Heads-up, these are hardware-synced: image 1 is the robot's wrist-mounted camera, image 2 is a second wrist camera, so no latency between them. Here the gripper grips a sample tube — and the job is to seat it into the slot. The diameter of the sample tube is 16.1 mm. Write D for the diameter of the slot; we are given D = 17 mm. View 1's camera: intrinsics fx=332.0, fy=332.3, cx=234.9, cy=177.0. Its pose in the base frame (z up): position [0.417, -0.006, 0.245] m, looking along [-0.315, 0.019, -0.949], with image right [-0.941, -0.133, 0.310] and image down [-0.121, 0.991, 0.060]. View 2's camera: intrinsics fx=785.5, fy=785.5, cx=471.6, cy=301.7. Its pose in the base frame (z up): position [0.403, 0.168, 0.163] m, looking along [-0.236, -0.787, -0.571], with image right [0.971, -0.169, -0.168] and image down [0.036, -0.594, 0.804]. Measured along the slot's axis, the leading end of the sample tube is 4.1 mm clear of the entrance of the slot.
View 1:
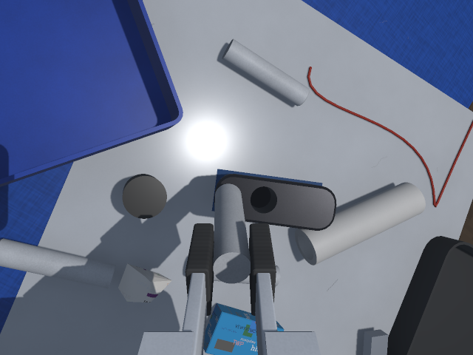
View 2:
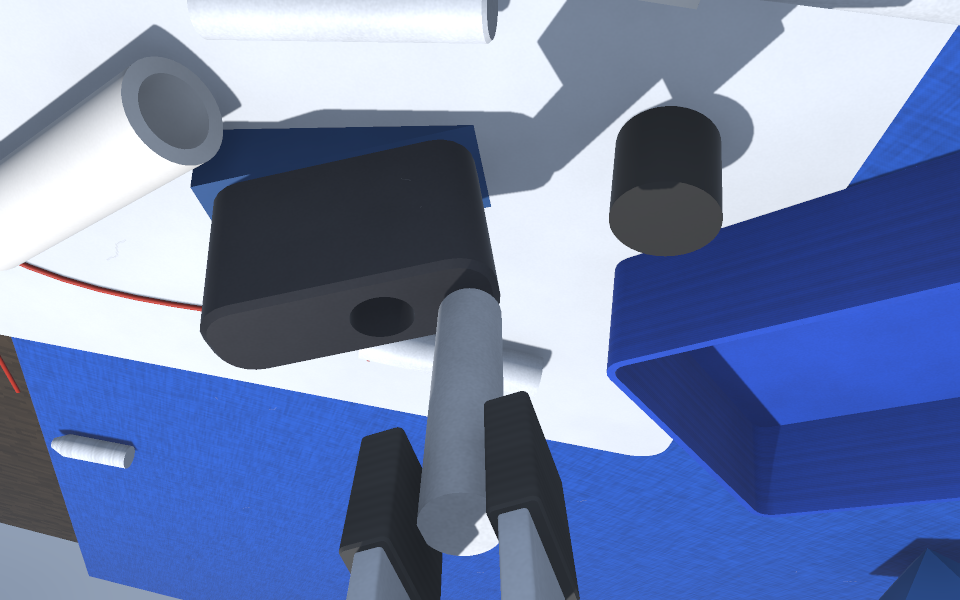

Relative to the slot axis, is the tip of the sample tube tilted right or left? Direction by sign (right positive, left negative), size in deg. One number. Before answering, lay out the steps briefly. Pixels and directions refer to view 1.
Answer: Tip at [228, 195]
50 mm back along its center line: [230, 240]
If it were straight, that would be at [228, 203]
The difference has a component of 2.8 px right
At about 2.13 px/mm, that's 2.8 / 2.13 = 1.3 mm
Its rear end leans asin(1.3 / 50) = 1° that way, so its tip points left
So: -1

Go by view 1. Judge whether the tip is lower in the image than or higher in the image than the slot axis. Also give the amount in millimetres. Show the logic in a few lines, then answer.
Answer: Tip at [228, 195], slot at [263, 199]
Gap along the axis ≈ 4.1 mm
Pushed straight in, it lands at [228, 194]
Its miss has a component of 5.4 px toward the top of the picture
Scale that way ≈ 1.59 px/mm
Offset = 5.4 / 1.59 = 3.4 mm
So: 3.4 mm higher

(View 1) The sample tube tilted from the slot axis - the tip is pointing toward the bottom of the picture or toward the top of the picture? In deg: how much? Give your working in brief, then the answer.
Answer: Tip at [228, 195]
50 mm back along its center line: [230, 240]
If it were straight, that would be at [228, 203]
The difference has a component of 39.0 px toward the bottom of the picture
At about 2.12 px/mm, that's 39.0 / 2.12 = 18.4 mm
Its rear end leans asin(18.4 / 50) = 22° that way, so its tip points toward the top of the picture
So: 22° up
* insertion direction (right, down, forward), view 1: [-0.02, -0.02, 1.00]
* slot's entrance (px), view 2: [382, 317]
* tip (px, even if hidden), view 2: [469, 313]
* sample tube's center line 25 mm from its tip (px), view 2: [467, 372]
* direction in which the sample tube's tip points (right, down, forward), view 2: [0.02, -0.52, 0.85]
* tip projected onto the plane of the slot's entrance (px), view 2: [467, 300]
